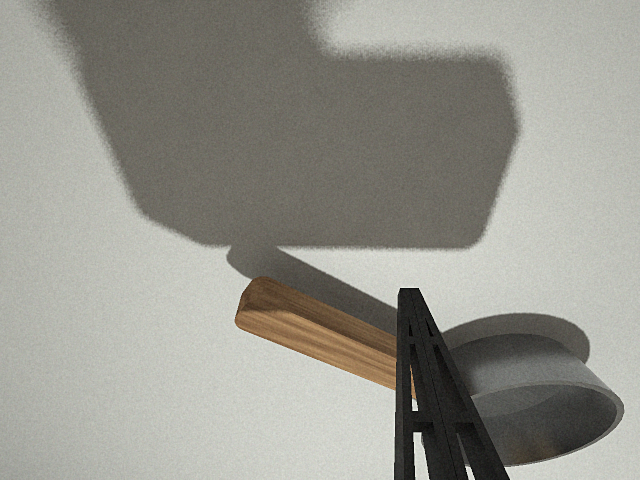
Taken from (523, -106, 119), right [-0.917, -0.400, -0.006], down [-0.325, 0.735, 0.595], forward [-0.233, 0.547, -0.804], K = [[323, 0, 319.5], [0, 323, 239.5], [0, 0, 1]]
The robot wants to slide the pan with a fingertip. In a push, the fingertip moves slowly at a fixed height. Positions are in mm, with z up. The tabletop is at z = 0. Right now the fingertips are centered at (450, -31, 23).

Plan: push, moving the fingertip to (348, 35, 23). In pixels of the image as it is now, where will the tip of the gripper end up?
(492, 410)

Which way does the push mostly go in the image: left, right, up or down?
down

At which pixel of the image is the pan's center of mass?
(486, 390)

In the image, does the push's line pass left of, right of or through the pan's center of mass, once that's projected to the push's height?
Through it

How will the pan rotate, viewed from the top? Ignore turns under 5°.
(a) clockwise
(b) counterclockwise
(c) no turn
c
